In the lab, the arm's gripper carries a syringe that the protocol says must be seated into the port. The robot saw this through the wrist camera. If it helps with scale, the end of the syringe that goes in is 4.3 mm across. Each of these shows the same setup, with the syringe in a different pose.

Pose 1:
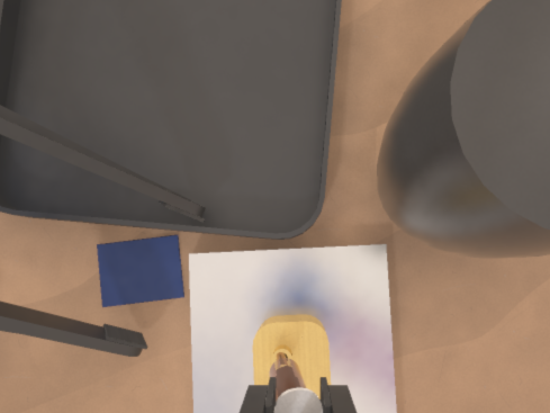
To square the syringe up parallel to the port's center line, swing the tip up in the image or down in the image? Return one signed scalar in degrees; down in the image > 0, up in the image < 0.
+4
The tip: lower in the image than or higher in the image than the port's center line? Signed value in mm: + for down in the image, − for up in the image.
-3
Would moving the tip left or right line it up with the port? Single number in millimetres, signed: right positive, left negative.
0
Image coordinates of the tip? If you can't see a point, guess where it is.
[280, 356]
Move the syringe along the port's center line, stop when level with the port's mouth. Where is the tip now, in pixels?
[281, 350]
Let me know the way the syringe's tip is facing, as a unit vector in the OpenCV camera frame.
[-0.11, 0.01, 0.99]

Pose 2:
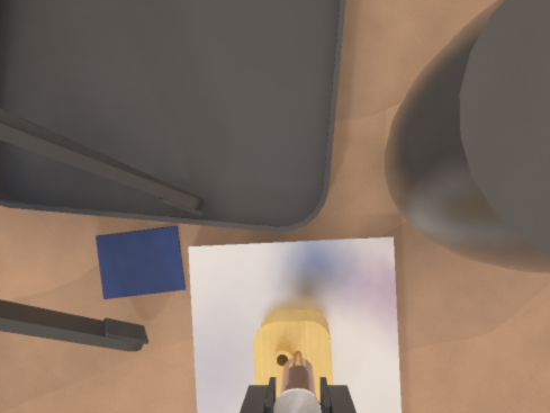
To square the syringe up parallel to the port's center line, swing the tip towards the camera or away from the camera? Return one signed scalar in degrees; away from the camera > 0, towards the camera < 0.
-2
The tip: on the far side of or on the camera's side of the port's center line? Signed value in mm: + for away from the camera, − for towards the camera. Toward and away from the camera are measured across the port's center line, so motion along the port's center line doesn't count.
-5
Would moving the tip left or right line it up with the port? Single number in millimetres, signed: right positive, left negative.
-6
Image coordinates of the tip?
[298, 355]
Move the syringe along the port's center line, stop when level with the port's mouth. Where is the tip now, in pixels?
[298, 349]
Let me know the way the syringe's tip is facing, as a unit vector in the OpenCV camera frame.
[0.00, 0.00, 1.00]

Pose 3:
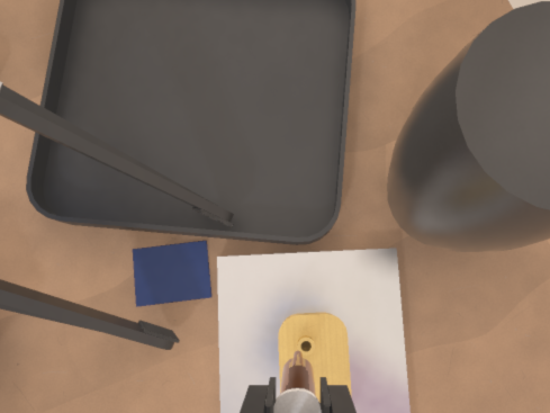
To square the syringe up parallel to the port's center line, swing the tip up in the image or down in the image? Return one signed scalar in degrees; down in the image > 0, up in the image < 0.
+9
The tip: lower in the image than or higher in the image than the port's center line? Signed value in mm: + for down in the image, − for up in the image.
0
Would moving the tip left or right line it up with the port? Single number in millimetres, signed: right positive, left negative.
+4
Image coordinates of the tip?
[298, 355]
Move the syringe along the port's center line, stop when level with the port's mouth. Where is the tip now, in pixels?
[297, 346]
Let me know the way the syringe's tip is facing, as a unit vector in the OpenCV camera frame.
[0.00, 0.00, 1.00]

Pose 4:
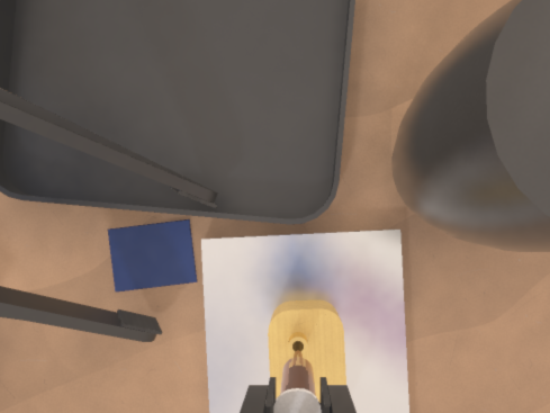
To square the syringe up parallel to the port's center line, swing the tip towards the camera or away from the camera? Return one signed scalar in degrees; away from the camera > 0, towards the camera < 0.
0
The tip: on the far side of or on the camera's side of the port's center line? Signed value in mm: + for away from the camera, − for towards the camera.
0
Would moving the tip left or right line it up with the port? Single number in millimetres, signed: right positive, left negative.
0
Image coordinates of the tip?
[298, 355]
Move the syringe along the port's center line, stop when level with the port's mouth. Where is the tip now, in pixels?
[298, 346]
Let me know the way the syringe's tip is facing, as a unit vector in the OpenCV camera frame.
[0.00, 0.00, 1.00]

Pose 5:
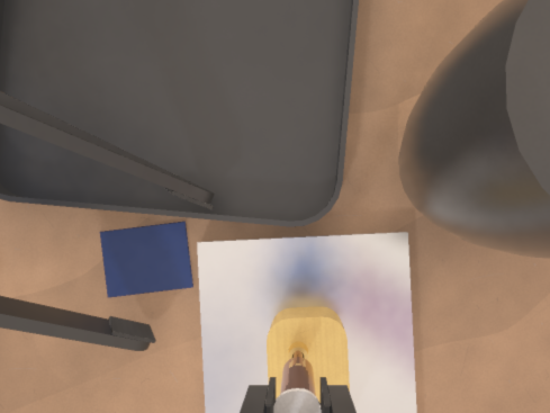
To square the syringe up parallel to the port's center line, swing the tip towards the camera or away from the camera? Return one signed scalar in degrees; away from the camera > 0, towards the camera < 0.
0
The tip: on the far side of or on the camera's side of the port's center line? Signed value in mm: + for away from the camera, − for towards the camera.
-1
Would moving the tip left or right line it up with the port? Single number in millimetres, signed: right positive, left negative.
0
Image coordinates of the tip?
[298, 355]
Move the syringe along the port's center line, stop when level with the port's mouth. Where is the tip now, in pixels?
[298, 354]
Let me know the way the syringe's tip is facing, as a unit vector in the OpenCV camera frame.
[0.00, 0.00, 1.00]
